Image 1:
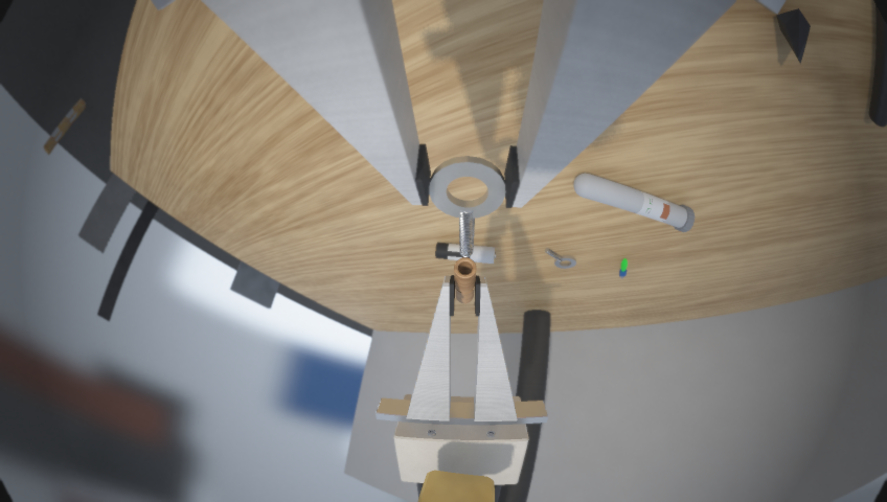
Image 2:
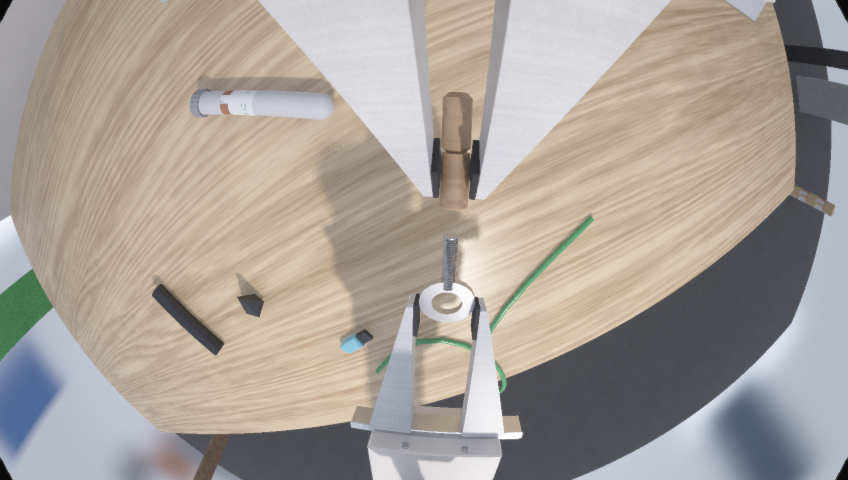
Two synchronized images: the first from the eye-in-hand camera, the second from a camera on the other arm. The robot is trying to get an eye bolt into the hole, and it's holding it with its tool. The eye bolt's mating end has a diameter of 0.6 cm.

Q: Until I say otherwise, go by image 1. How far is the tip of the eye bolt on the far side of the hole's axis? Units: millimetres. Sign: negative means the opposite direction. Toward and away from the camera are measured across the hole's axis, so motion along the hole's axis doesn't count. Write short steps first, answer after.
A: Image 1: tip at (466, 251), hole at (465, 267)
Image 2: tip at (451, 234), hole at (453, 206)
Let g be the gap along the axis, d the offset away from image 1's camera, and s the offset to the right in image 1
s ≈ 0.4 mm
In image 1 it looks 6.7 mm out along the axis: 0.4 g + 0.91 d = 6.7
In image 2 it looks 11.1 mm out along the axis: 0.96 g - 0.27 d = 11.1
Solving: g = 12.1 mm, d = 2.0 mm
Answer: 2.0

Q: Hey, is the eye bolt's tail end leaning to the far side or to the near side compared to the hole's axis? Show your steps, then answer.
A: Tip at (466, 251)
30 mm back along its center line: (467, 201)
If it were straight, that would be at (467, 212)
The difference has a component of 12.0 px to the far side
At about 2.35 px/mm, that's 12.0 / 2.35 = 5.1 mm
Its tail end leans asin(5.1 / 30) = 10° that way, so its tip points to the near side
Answer: far side

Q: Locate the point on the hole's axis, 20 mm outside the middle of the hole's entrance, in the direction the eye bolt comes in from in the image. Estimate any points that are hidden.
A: (465, 247)

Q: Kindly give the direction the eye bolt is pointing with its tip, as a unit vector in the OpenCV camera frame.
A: [0.05, 0.60, 0.80]

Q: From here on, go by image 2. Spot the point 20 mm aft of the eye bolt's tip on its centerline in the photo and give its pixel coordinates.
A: (448, 274)

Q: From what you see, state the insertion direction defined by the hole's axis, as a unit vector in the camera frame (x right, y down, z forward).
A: [0.02, -0.92, -0.38]

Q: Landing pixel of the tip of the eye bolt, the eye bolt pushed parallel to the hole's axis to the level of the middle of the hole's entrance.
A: (452, 205)

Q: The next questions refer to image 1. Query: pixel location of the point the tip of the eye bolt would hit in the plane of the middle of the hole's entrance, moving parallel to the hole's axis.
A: (466, 263)

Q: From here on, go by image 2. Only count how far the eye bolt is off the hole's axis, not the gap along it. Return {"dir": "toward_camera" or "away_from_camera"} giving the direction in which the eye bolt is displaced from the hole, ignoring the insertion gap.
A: {"dir": "away_from_camera"}

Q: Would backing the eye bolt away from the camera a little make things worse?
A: Yes
